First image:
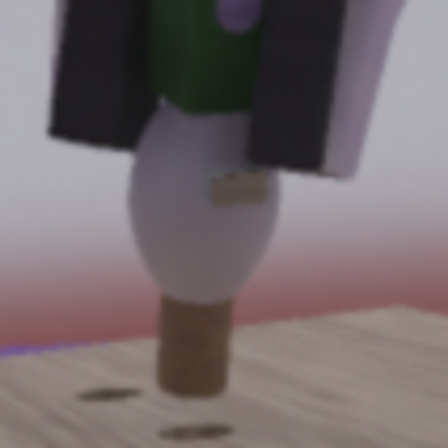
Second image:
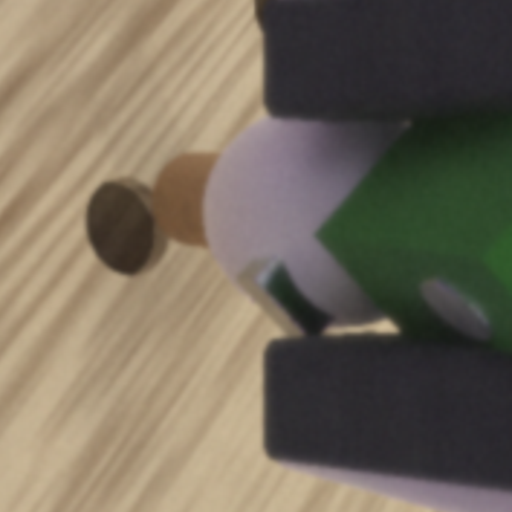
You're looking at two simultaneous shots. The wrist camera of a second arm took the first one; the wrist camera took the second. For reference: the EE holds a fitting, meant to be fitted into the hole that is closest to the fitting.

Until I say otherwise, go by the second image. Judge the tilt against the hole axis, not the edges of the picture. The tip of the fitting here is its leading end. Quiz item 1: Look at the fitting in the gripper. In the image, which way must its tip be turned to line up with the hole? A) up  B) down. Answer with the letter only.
B
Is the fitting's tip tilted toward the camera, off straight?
No.
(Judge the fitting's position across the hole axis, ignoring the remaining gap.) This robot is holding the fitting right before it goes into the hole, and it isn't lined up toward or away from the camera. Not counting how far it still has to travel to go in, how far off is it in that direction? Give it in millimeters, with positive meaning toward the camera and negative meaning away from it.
-4.3 mm
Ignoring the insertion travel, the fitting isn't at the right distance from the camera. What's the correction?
Bring it closer to the camera.
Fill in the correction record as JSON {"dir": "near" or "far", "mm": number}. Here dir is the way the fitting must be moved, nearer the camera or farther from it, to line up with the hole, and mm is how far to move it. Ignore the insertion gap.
{"dir": "near", "mm": 4.3}
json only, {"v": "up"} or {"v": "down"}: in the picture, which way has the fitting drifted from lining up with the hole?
{"v": "up"}
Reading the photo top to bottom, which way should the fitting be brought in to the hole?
Toward the bottom
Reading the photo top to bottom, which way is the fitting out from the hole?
Toward the top
